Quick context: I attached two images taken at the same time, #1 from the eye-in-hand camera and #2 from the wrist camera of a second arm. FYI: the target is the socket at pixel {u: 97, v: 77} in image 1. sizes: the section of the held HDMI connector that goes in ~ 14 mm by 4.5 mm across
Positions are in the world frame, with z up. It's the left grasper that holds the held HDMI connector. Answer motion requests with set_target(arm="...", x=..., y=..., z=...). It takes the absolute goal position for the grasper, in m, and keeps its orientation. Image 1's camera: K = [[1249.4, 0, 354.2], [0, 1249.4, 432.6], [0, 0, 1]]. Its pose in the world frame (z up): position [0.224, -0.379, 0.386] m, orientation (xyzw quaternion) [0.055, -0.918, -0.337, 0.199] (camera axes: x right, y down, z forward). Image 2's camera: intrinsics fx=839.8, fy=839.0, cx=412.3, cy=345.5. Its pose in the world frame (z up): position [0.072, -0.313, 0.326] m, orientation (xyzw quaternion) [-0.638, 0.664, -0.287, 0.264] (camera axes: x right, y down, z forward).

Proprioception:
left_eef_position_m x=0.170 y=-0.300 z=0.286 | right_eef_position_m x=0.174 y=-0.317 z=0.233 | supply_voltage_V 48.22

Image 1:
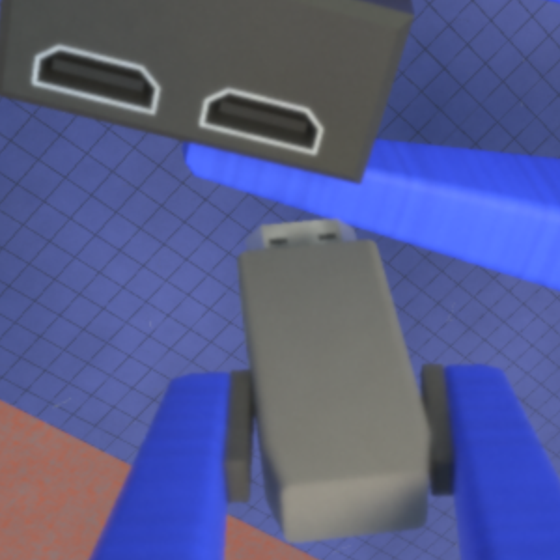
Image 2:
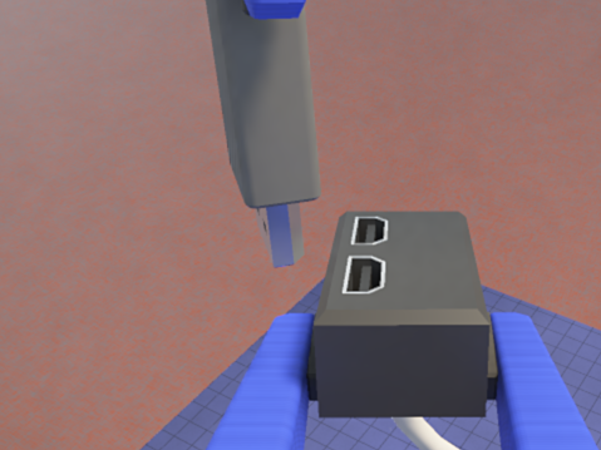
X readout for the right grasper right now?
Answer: 0.174

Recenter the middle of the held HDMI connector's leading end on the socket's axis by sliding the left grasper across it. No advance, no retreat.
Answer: set_target(arm="left", x=0.197, y=-0.312, z=0.277)

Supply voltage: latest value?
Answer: 48.22 V
